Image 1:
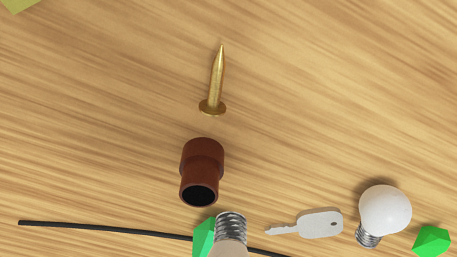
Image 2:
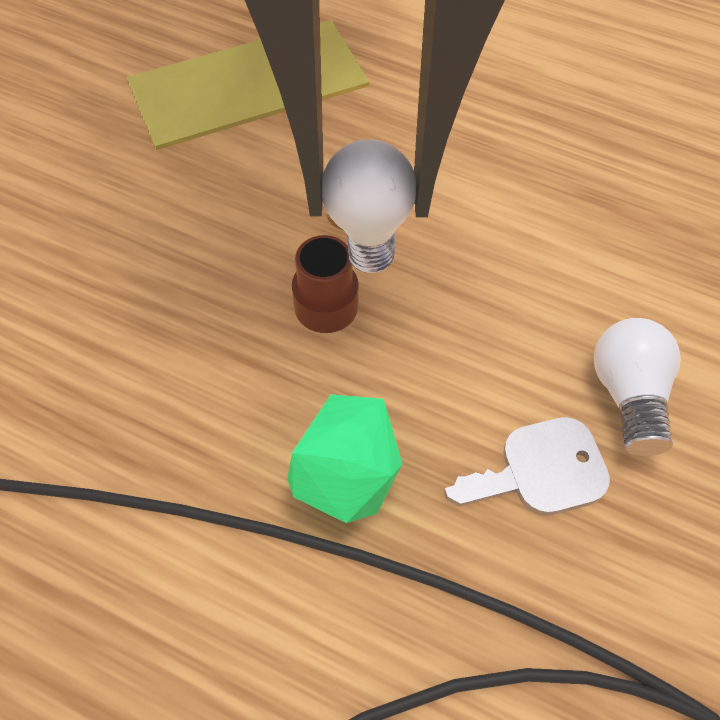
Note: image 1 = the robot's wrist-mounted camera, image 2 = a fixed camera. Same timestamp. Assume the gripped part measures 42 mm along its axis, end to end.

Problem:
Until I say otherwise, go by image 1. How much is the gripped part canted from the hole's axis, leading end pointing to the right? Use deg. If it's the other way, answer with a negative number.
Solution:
3

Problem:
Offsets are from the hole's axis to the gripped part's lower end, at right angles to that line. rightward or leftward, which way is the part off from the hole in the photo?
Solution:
rightward

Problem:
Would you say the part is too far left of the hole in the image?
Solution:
No

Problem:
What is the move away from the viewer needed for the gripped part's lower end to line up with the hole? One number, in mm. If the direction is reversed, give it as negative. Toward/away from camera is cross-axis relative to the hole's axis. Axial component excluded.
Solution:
-4.3

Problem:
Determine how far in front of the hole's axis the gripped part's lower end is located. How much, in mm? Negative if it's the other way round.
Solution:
-4.3
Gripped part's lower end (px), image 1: [231, 219]
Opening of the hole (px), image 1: [198, 196]
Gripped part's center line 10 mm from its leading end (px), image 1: [230, 240]
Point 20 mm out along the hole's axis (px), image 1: [193, 237]
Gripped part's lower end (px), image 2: [371, 255]
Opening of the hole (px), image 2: [323, 257]
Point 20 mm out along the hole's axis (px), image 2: [321, 215]
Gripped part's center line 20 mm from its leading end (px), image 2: [369, 212]
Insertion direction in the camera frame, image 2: [-0.01, 0.48, 0.87]
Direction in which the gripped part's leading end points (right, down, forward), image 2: [0.04, 0.48, 0.87]
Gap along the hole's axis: 8.0 mm
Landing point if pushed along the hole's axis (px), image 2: [371, 271]
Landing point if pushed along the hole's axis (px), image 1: [231, 203]

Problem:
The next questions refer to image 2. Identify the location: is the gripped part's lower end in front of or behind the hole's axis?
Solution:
In front

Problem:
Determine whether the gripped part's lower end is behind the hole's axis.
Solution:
No

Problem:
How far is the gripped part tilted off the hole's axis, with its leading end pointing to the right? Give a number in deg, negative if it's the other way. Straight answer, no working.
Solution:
3

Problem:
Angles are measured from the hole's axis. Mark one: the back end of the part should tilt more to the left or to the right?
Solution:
right
